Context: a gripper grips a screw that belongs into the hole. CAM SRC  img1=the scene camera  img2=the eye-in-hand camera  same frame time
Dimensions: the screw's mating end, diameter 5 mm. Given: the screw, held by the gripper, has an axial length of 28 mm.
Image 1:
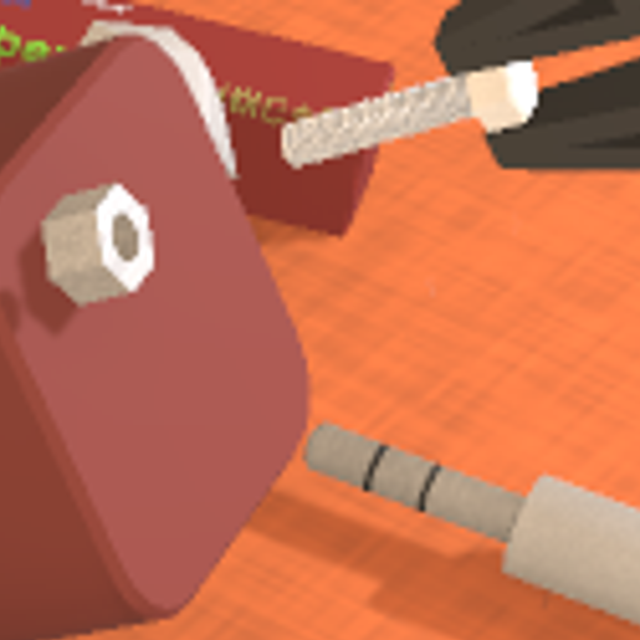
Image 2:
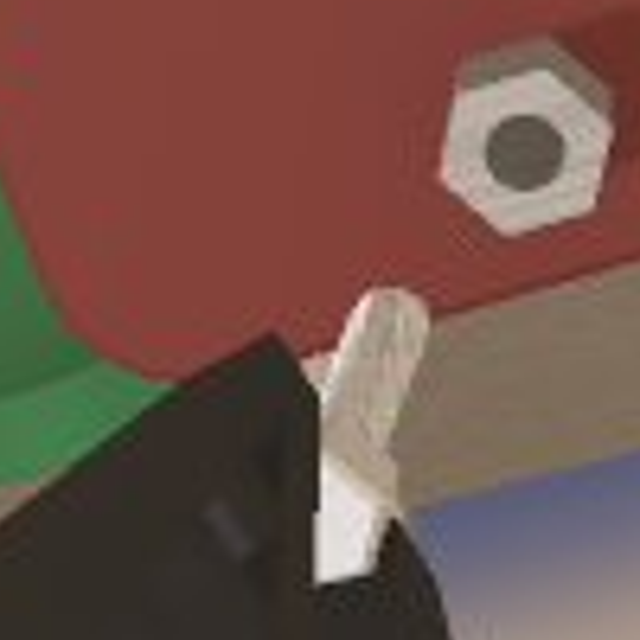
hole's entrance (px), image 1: (125, 237)
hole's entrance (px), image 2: (525, 152)
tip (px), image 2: (392, 321)

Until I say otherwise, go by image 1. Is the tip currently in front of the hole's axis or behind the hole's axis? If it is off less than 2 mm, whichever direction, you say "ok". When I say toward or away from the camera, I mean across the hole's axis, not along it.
behind

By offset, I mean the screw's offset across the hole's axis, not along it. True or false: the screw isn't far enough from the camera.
False
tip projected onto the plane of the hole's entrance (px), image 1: (149, 183)
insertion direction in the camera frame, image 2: [0.00, -0.44, 0.90]
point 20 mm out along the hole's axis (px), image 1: (278, 198)

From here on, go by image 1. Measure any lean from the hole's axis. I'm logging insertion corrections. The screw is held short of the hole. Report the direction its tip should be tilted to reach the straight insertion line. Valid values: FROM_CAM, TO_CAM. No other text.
FROM_CAM
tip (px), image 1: (290, 146)

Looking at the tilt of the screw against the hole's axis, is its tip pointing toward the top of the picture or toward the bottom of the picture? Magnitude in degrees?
down, 1°
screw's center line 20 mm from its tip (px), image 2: (333, 462)
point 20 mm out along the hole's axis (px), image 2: (517, 262)
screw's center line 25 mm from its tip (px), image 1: (501, 85)
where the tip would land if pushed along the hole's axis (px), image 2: (409, 216)

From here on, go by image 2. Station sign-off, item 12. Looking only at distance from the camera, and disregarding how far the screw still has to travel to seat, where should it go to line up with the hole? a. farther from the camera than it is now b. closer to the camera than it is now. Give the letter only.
b
